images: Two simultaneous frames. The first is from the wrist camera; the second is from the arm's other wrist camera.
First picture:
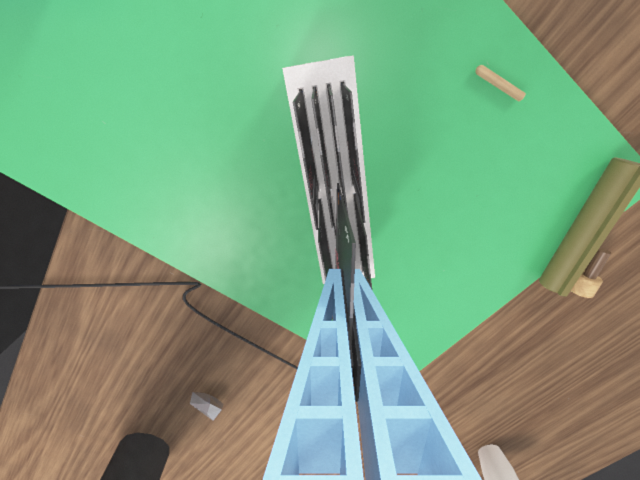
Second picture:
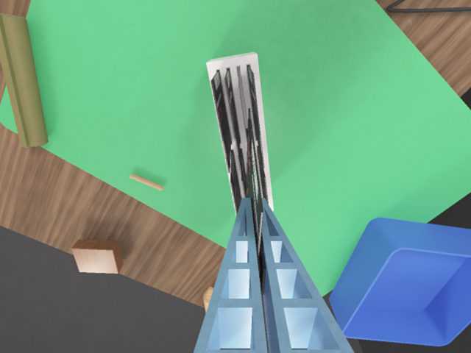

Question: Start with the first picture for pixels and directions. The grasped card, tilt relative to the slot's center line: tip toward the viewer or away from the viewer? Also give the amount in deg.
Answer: away, 8.9°
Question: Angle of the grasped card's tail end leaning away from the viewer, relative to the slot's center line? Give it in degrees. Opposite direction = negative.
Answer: -8.9
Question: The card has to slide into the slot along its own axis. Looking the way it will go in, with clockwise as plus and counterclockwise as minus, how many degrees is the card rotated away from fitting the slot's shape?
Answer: +9.0°
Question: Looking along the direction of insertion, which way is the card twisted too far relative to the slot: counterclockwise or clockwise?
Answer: clockwise
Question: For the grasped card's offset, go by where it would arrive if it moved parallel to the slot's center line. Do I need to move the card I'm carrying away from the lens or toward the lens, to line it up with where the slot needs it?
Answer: I need to move it away from the lens.
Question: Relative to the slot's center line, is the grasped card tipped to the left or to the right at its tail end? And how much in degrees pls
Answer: right, 0.8°
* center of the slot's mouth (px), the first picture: [337, 238]
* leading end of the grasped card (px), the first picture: [336, 235]
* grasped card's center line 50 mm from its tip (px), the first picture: [342, 278]
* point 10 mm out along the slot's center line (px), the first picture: [338, 246]
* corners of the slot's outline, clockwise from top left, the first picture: [329, 198], [332, 197], [344, 273], [341, 274]
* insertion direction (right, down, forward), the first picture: [0.00, -0.47, 0.88]
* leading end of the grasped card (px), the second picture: [247, 147]
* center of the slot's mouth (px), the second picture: [243, 106]
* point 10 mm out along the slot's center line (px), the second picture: [244, 109]
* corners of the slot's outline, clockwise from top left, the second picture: [236, 67], [239, 66], [249, 140], [247, 141]
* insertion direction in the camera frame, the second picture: [0.00, -0.47, 0.88]
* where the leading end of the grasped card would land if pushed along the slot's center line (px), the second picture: [246, 131]
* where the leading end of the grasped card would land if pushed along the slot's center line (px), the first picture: [334, 210]
